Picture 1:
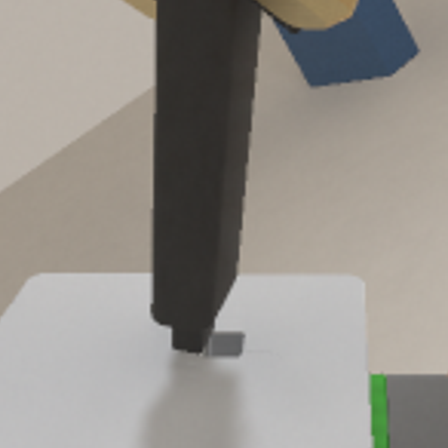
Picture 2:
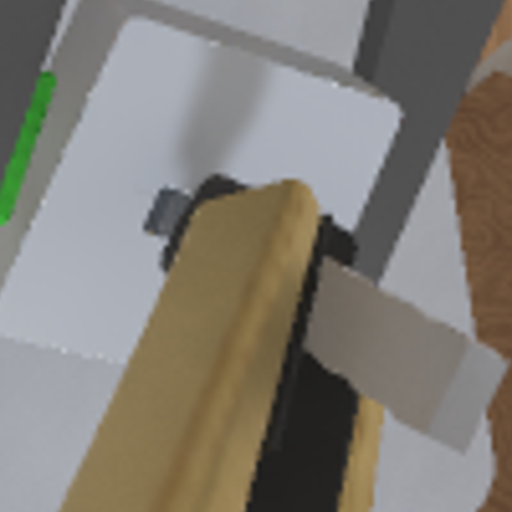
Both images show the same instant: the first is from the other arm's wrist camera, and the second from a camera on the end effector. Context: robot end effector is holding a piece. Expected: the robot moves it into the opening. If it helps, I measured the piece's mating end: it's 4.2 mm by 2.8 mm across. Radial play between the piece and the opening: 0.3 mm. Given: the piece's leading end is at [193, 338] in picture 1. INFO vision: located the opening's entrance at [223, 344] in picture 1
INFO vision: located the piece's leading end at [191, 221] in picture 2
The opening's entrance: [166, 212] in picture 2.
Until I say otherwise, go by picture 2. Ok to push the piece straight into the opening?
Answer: No. Tilt the piece's back end 10 degrees down in the image, pivoting on its leading end. Turn it 9 degrees counterclockwise, as seen from its back end. Shift the piece 2.4 mm left and 1.2 mm up in the image. Then slide it straight in.
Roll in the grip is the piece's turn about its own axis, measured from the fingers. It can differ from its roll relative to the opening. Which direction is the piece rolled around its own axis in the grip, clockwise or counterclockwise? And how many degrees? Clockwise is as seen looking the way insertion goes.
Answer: counterclockwise, 29 degrees
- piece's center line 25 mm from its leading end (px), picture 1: [208, 72]
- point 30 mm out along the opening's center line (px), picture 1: [217, 4]
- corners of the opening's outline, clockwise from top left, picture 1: [207, 331], [245, 332], [240, 357], [200, 357]
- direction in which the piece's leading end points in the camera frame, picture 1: [-0.11, 0.91, 0.39]
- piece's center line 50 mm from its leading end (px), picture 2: [364, 332]
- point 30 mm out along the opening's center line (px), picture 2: [264, 326]
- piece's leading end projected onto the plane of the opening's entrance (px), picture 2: [190, 219]
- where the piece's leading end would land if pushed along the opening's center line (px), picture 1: [193, 344]
